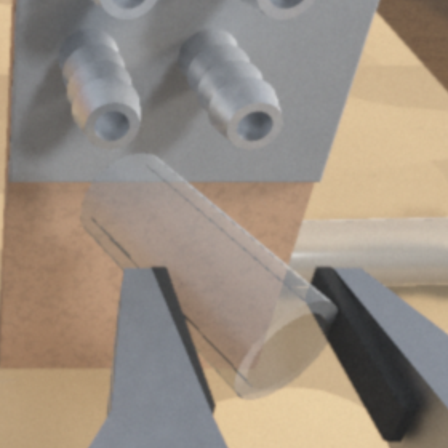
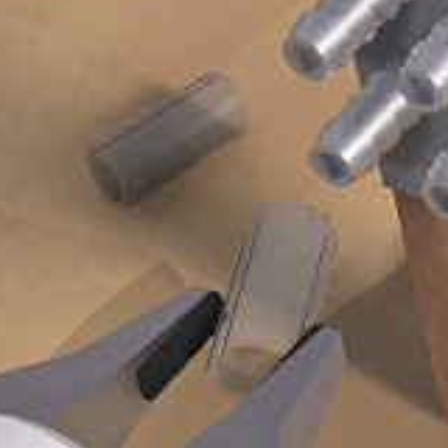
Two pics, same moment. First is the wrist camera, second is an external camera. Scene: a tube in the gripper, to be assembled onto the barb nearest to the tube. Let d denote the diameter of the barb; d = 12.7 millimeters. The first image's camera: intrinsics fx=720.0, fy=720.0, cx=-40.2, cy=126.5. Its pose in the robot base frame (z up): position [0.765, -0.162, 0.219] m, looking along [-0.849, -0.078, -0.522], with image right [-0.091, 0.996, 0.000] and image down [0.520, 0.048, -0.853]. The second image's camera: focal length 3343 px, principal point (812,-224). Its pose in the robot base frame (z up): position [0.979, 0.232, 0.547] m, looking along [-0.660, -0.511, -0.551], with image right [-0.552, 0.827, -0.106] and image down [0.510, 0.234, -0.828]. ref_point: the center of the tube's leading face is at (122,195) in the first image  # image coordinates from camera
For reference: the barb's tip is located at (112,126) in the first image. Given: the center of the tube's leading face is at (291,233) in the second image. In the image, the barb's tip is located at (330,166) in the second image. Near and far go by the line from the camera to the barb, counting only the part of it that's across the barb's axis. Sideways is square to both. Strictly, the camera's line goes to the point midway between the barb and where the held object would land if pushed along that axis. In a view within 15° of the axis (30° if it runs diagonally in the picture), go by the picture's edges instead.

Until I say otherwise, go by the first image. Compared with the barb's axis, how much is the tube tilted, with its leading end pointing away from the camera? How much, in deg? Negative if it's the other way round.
-11
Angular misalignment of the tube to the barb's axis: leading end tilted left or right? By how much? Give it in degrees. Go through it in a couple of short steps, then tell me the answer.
Leading end at (122,195)
30 mm back along its center line: (254,320)
If it were straight, that would be at (166,333)
The difference has a component of 89.1 px right
At about 7.71 px/mm, that's 89.1 / 7.71 = 11.6 mm
Its back end leans asin(11.6 / 30) = 23° that way, so its leading end points left
Answer: 23° left
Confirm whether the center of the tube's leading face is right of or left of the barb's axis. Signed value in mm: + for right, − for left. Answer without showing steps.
-2.0
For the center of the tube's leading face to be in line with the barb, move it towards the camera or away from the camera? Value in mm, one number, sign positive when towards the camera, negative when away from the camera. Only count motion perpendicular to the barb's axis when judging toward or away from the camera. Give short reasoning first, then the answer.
The first image: leading end at (122,195), barb at (112,126)
The second image: leading end at (291,233), barb at (330,166)
Let g be the gap along the axis, d the offset away from the first image's camera, and s the offset to the right in the first image
s ≈ -2.0 mm
In the first image it looks 11.5 mm out along the axis: 0.55 g + 0.83 d + 0.01 s = 11.5
In the second image it looks 13.6 mm out along the axis: 0.83 g + 0.26 d - 0.5 s = 13.6
Solving: g = 13.7 mm, d = 4.8 mm
Answer: +4.8
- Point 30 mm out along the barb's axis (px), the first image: (149,234)
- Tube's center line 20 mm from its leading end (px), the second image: (271,309)
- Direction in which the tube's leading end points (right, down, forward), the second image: [0.06, -0.58, 0.82]
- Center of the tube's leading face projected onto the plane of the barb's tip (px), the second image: (334,187)
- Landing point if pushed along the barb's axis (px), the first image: (108,150)
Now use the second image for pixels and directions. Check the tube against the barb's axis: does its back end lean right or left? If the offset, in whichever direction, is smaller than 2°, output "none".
Right
